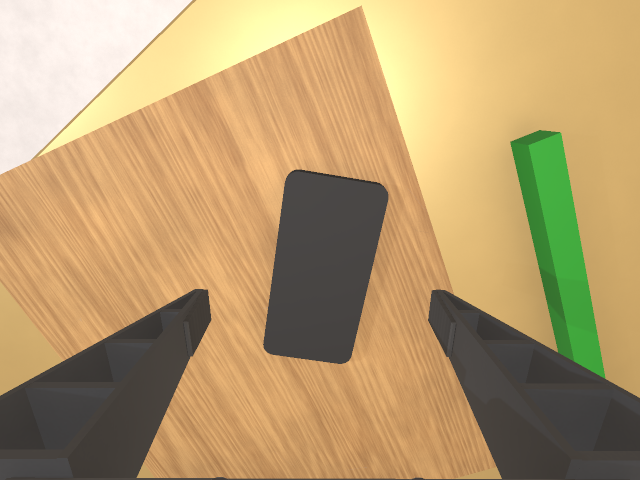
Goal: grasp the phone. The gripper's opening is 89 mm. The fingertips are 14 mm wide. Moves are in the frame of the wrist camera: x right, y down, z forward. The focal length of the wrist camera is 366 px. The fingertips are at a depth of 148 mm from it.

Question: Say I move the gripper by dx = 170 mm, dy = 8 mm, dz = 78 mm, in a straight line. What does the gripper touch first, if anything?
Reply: Nothing

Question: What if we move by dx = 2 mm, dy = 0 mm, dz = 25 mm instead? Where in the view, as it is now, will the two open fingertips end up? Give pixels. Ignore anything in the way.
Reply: (230, 295) and (418, 296)

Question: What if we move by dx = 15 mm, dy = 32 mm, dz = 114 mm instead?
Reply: (278, 320) and (402, 321)

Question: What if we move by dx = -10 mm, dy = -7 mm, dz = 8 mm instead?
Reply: (191, 284) and (399, 284)

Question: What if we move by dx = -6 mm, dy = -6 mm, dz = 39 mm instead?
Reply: (221, 279) and (394, 279)

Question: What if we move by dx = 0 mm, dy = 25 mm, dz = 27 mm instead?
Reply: (227, 346) and (412, 347)

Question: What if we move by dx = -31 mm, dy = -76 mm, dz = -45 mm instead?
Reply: (50, 62) and (366, 63)

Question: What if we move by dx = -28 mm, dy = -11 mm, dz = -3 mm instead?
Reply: (136, 277) and (361, 278)

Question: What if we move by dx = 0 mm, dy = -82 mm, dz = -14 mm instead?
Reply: (198, 88) and (440, 88)
